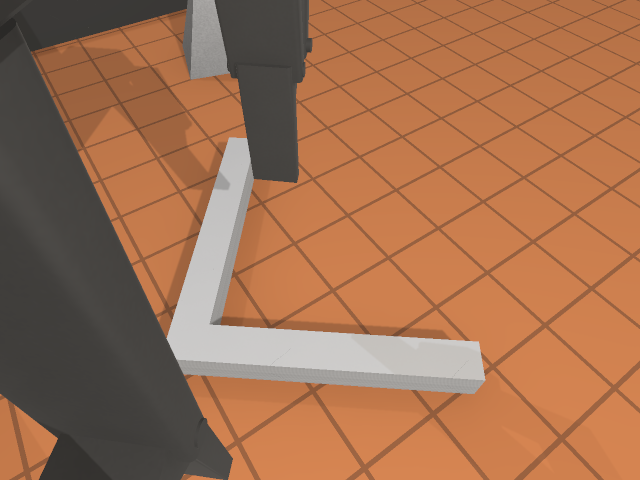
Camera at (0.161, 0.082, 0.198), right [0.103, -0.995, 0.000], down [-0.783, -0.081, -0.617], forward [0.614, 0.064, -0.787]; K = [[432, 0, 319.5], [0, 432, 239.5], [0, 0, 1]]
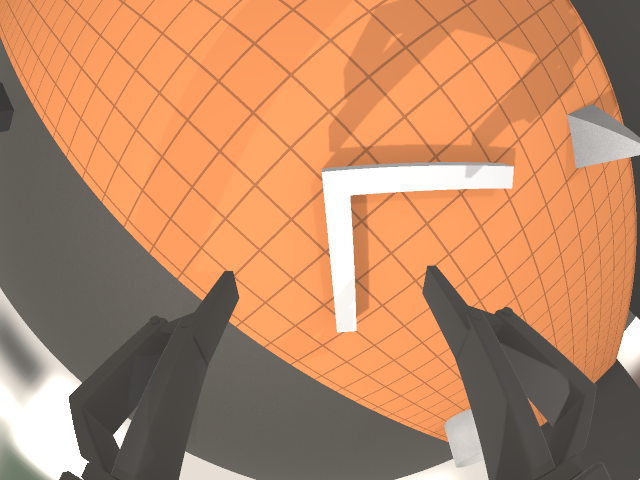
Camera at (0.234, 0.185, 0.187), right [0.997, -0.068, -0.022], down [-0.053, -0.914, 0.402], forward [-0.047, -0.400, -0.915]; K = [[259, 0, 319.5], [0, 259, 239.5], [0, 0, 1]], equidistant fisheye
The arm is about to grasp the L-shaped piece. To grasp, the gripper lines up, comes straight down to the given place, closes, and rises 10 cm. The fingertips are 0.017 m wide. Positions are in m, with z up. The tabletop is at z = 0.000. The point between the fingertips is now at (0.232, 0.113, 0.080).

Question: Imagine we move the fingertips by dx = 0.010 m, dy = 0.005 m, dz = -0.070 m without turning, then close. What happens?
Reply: It's held firmly, and lifts cleanly.
